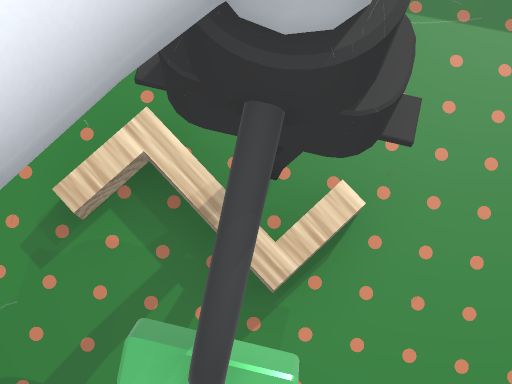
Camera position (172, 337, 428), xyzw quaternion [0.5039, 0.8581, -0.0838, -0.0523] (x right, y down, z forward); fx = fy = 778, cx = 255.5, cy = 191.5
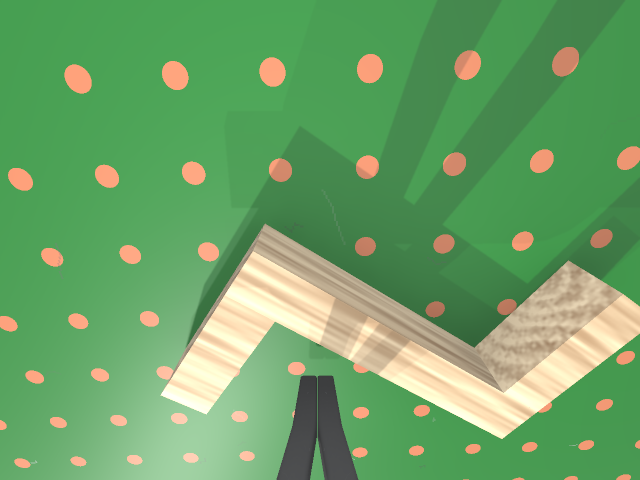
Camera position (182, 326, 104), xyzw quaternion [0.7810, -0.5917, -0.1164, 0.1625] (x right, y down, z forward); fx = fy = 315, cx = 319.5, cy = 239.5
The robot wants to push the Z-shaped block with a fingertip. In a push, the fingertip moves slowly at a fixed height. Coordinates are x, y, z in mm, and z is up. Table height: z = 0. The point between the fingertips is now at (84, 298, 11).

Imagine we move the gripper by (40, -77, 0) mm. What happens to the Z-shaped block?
It slides, and turns counterclockwise by about 20° (seen from above).
